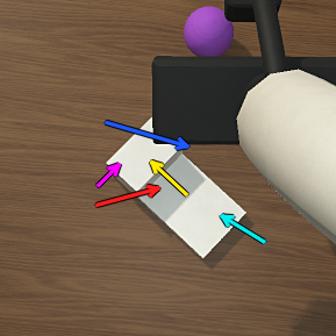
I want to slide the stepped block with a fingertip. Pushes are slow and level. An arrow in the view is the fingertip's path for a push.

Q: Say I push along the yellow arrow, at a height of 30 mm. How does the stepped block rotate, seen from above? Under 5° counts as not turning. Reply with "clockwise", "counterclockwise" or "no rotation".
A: no rotation
